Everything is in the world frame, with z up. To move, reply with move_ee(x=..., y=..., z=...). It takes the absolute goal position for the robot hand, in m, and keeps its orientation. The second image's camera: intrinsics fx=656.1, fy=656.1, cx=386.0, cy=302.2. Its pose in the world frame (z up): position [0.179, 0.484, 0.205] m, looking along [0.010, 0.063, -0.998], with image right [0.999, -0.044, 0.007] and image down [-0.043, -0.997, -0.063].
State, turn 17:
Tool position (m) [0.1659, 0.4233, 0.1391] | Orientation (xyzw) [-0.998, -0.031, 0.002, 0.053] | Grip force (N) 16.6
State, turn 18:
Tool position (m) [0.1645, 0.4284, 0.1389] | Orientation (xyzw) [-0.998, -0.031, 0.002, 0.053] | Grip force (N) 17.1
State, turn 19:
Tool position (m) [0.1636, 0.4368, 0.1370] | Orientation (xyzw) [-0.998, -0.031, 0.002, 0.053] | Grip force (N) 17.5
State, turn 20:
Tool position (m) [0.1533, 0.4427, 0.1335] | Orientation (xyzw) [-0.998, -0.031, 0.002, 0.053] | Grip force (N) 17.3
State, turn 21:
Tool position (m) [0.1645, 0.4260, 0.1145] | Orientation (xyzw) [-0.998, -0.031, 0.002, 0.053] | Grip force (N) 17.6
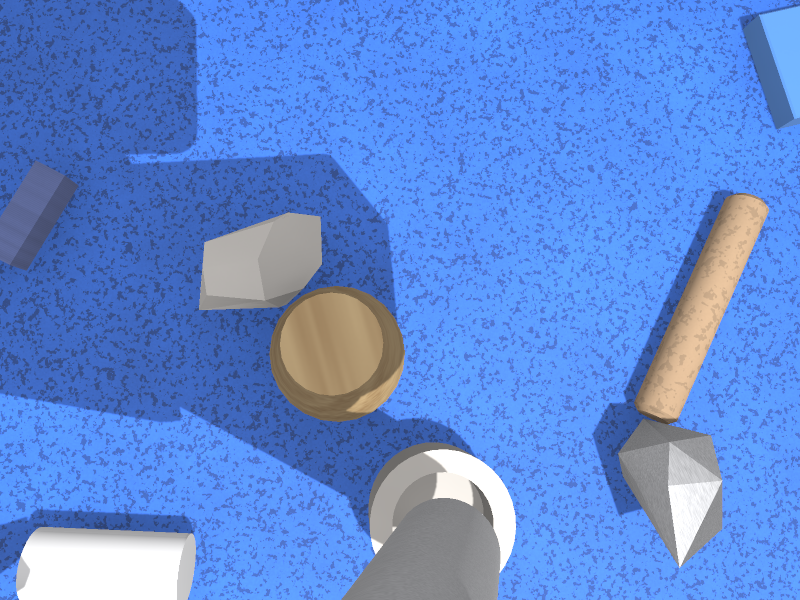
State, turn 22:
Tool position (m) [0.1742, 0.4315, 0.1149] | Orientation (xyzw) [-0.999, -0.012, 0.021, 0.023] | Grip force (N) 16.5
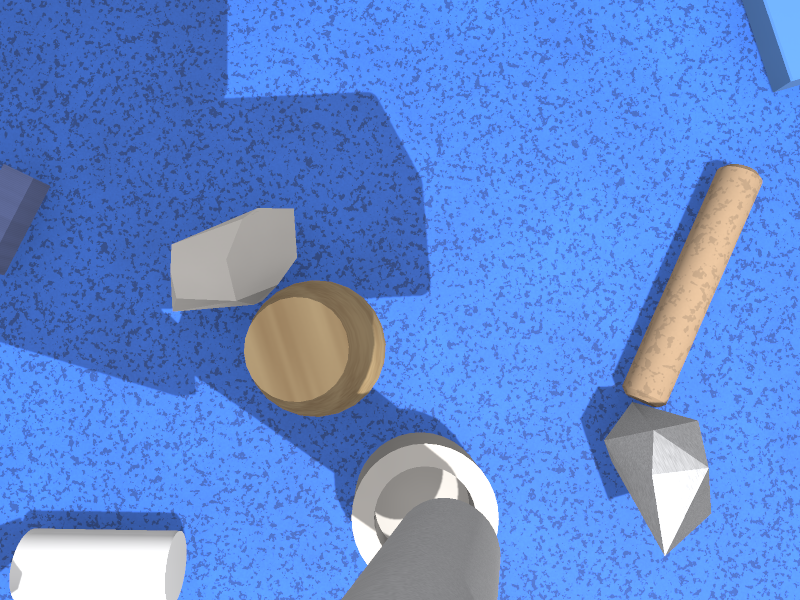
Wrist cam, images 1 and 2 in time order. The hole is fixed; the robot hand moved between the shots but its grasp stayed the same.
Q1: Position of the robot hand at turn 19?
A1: [0.1636, 0.4368, 0.1370]

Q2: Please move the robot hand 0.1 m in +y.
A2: move_ee(x=0.1742, y=0.5315, z=0.1149)
